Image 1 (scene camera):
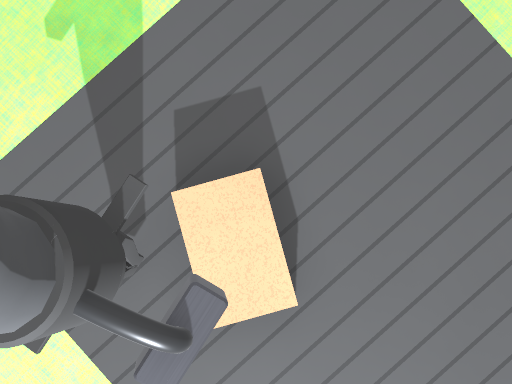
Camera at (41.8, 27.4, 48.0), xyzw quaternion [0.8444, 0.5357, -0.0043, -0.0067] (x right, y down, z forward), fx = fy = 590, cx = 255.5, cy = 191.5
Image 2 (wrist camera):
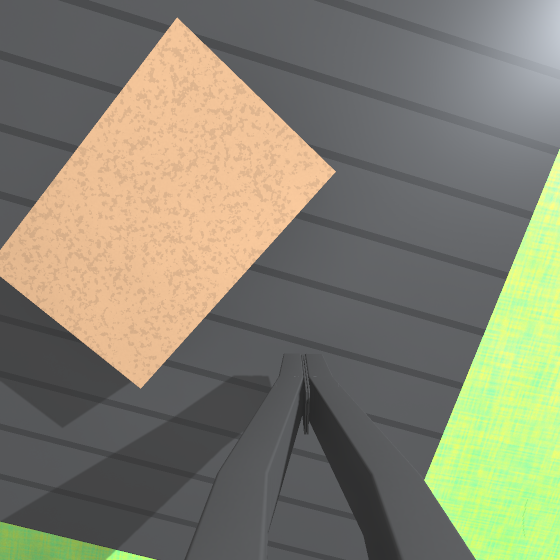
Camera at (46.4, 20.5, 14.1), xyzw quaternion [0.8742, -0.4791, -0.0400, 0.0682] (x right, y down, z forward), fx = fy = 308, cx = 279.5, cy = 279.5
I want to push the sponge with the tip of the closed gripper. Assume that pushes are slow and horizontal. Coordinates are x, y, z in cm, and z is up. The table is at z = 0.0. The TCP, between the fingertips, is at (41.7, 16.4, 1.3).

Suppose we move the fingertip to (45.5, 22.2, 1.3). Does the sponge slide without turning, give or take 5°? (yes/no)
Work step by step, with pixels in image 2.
The push goes from (302, 372) to (233, 228).
In image 2, it goes mostly up.
The center of mass is at (172, 221).
The push's line passes right of the center of mass.
Pushing up, right of the center of mass, turns it counterclockwise.
Answer: no
